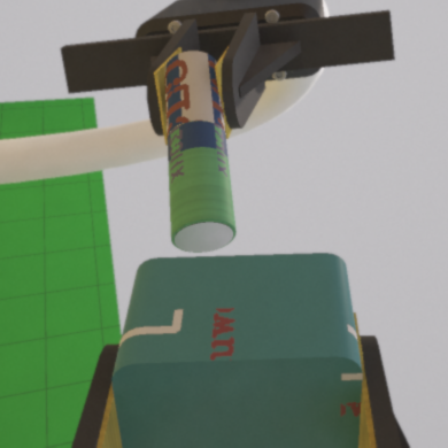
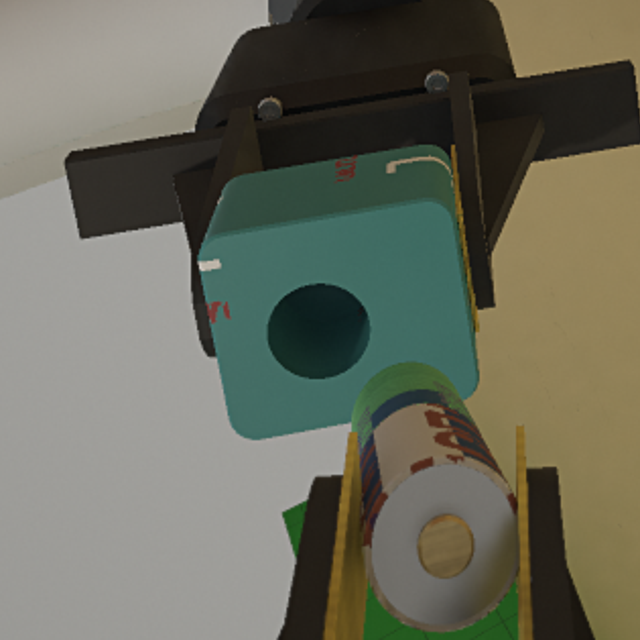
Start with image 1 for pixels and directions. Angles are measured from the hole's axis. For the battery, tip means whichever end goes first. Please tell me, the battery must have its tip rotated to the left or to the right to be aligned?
To the left.
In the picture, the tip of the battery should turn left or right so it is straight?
left
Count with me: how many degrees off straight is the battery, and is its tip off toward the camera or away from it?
20 degrees, away from the camera.
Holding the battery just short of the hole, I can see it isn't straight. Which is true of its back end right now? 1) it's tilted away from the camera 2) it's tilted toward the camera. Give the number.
2
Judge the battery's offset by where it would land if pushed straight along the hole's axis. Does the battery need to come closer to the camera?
Yes.
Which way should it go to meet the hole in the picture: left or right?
Right
